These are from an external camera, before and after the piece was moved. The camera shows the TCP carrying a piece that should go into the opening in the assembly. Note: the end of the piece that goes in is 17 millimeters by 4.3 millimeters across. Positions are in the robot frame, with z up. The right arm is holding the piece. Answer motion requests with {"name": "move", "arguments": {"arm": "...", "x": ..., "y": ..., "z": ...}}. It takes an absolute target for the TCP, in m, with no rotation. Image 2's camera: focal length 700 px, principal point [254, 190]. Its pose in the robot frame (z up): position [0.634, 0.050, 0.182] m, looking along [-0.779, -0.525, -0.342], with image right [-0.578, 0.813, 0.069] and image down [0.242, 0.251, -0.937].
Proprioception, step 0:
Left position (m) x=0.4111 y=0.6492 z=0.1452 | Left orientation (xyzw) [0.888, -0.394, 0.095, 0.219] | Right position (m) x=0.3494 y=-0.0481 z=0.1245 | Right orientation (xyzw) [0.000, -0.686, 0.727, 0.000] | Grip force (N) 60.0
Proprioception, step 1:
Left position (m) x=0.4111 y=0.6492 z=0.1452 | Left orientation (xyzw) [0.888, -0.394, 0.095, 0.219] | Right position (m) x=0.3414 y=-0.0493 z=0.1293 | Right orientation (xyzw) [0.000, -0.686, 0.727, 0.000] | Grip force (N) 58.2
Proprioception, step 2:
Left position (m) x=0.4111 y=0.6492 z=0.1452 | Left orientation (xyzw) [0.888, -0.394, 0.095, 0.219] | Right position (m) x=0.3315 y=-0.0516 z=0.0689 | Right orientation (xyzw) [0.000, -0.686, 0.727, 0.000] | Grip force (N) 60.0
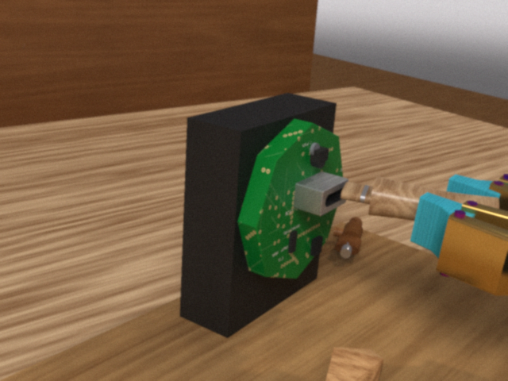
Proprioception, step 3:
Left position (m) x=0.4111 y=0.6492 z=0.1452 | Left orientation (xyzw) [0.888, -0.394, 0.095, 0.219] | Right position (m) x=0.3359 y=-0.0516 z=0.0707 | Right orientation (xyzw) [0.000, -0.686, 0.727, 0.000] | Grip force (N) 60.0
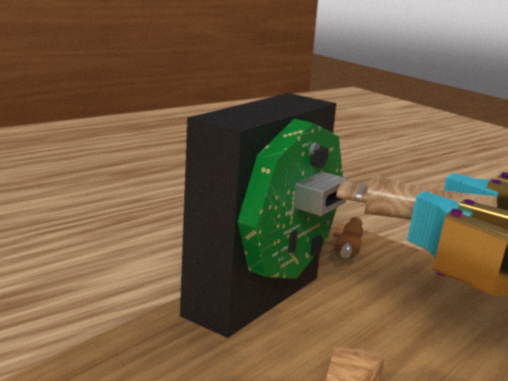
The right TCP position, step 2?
x=0.3315 y=-0.0516 z=0.0689

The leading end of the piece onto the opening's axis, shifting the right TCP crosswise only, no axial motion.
{"name": "move", "arguments": {"arm": "right", "x": 0.3340, "y": -0.0516, "z": 0.0652}}
